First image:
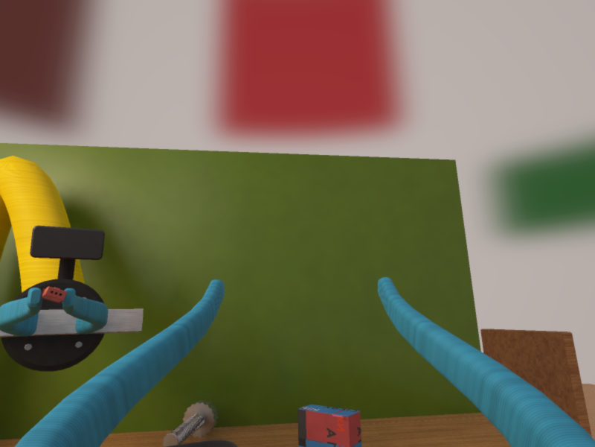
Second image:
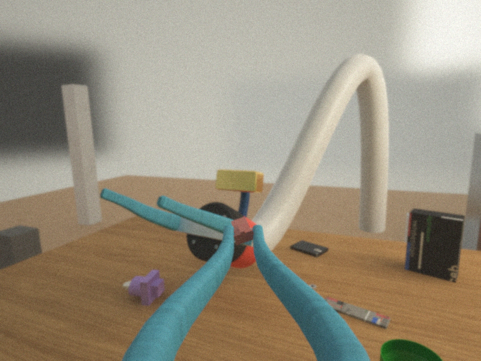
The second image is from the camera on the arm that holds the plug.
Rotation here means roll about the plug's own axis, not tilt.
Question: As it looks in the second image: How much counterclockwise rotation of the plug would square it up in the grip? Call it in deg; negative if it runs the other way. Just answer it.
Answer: -17

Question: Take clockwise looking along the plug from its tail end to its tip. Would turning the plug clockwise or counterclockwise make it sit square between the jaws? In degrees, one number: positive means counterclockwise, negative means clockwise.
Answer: -17

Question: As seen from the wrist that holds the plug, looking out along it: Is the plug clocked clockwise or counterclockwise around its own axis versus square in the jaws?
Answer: counterclockwise

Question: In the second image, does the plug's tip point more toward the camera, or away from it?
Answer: away

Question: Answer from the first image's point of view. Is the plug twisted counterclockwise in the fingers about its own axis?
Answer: no
